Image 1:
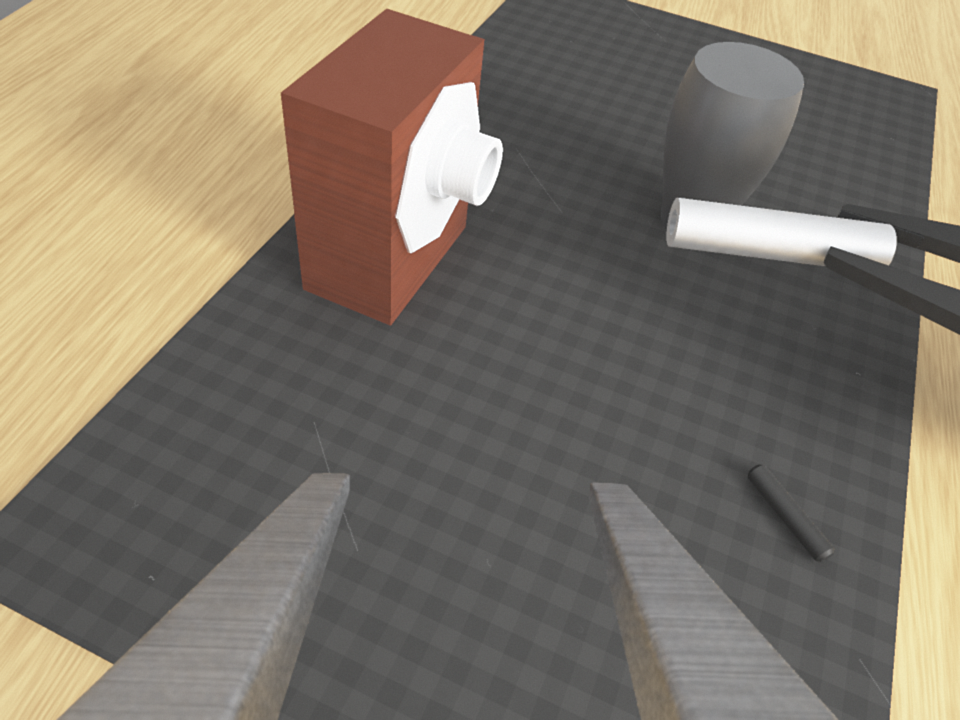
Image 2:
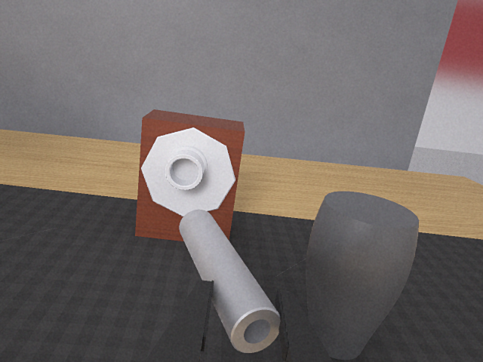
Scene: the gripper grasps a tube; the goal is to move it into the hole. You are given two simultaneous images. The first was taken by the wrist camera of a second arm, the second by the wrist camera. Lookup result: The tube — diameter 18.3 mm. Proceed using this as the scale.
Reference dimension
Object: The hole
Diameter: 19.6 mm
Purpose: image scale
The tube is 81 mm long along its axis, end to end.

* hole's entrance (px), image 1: (488, 173)
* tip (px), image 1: (673, 222)
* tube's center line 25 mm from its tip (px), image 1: (738, 230)
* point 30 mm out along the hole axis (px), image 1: (561, 199)
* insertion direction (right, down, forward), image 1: [-0.91, -0.37, 0.21]
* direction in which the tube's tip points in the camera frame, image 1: [-0.99, -0.12, 0.00]
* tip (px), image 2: (196, 225)
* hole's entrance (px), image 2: (183, 172)
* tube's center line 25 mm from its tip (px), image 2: (210, 249)
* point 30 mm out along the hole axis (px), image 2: (178, 187)
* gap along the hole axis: 71 mm
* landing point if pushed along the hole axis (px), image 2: (205, 182)
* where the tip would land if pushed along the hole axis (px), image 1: (503, 162)
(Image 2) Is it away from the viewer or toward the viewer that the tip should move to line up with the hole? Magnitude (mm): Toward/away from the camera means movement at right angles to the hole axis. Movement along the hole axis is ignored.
2 mm toward
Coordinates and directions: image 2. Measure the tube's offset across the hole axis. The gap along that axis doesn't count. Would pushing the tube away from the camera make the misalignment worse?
Yes
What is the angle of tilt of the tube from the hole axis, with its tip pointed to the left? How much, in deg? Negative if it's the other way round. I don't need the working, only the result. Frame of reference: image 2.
18.9
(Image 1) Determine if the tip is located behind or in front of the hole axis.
behind
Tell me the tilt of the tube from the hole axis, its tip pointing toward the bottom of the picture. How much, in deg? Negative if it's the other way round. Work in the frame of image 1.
11.9
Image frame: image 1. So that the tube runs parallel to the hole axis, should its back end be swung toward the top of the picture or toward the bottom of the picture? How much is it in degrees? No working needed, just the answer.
11.9° down
